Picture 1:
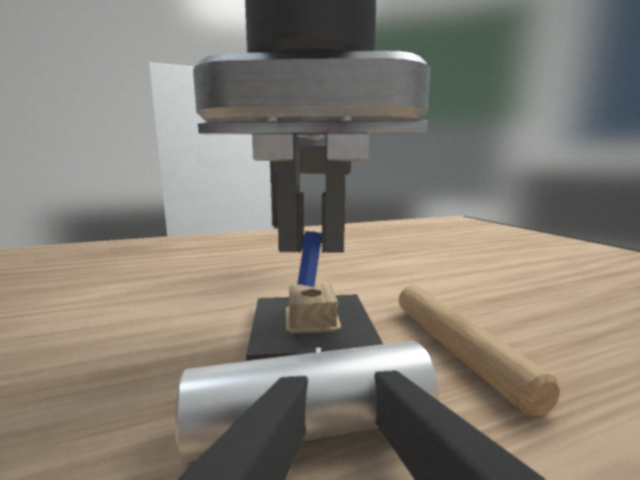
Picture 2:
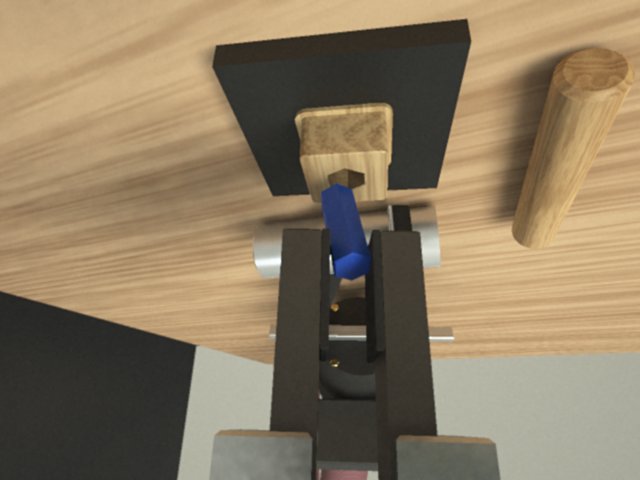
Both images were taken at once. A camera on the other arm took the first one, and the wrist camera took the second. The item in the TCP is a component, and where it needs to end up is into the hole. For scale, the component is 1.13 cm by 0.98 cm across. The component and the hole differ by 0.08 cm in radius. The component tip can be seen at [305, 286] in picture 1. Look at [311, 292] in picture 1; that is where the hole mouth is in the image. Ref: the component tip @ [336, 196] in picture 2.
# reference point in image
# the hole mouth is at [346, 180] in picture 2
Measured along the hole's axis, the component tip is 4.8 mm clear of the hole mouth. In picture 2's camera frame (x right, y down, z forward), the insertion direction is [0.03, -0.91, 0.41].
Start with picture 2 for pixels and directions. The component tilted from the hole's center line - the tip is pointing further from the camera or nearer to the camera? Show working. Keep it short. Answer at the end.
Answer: If it were straight, the component would be seen about 60° from end-on
It's seen about 39° from end-on
Its tail end leans 60 - 39 = 21° nearer to the camera, so its tip points further from the camera
=> Further
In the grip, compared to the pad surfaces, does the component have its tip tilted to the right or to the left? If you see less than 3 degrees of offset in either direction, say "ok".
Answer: Left
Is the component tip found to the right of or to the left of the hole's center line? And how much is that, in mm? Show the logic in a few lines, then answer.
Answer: Tip at [336, 196], hole at [346, 180]
Gap along the axis ≈ 4.8 mm
Pushed straight in, it lands at [336, 183]
Its miss has a component of 9.9 px to the left
Scale that way ≈ 3.14 px/mm
Offset = 9.9 / 3.14 = 3.2 mm
=> Left, 3.2 mm
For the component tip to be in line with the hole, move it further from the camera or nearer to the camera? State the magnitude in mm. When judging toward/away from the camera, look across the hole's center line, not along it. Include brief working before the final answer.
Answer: Picture 2: tip at [336, 196], hole at [346, 180]
Picture 1: tip at [305, 286], hole at [311, 292]
Let g be the gap along the axis, d the offset away from picture 2's camera, and s the offset to the right in picture 2
s ≈ -3.1 mm
In picture 2 it looks 5.1 mm out along the axis: 0.84 g + 0.54 d + 0.01 s = 5.1
In picture 1 it looks 3.7 mm out along the axis: 0.93 g - 0.37 d - 0.01 s = 3.7
Solving: g = 4.8 mm, d = 2.1 mm
=> Nearer, 2.1 mm
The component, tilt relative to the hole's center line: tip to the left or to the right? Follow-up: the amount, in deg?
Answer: Left, 9 degrees
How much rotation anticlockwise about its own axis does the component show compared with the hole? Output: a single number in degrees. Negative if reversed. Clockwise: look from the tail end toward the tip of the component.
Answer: -8
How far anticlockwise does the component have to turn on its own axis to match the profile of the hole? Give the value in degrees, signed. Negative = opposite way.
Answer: 8
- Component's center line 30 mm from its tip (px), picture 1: [313, 233]
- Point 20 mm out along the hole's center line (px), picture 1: [311, 258]
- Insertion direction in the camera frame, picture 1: [0.00, 0.97, 0.23]
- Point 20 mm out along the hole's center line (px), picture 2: [346, 237]
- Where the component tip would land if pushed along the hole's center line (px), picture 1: [306, 294]
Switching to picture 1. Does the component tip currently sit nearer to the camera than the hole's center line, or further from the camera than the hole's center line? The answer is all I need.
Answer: Nearer
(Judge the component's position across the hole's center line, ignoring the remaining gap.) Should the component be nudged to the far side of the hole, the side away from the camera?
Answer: Yes
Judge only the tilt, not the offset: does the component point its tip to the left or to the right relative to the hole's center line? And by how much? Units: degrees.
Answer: Left, 9 degrees
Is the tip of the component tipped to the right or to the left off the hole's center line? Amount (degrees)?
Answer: Left, 9 degrees
